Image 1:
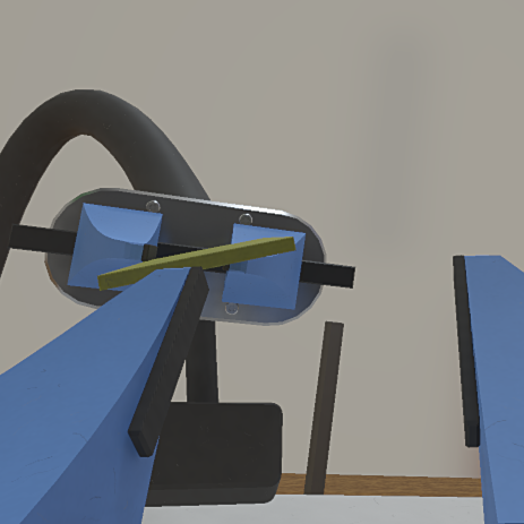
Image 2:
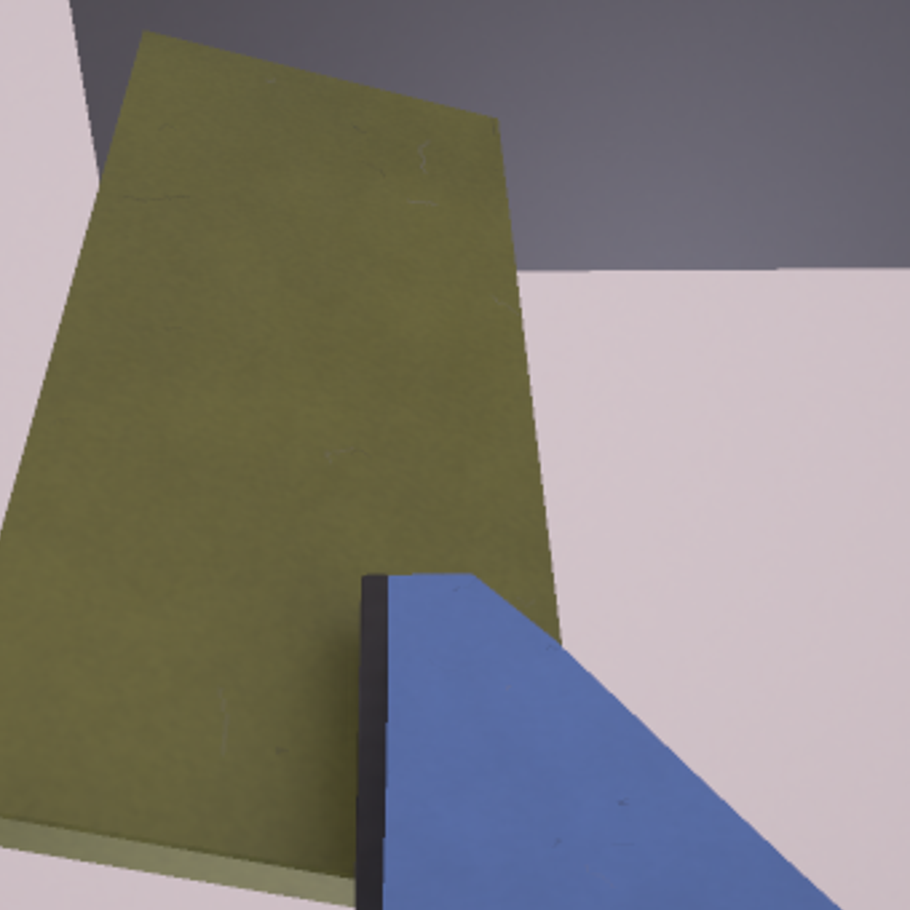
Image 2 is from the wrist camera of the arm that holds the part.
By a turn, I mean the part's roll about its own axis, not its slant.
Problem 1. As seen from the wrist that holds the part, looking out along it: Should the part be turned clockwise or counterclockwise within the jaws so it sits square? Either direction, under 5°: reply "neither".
Counterclockwise
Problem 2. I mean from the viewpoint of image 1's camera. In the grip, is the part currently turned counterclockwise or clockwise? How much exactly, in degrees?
Counterclockwise, 19°
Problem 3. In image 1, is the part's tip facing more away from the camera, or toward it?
Toward
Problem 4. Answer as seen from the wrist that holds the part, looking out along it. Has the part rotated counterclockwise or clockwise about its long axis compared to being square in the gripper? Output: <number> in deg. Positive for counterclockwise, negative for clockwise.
-19
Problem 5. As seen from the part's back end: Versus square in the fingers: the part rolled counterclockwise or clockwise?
Clockwise
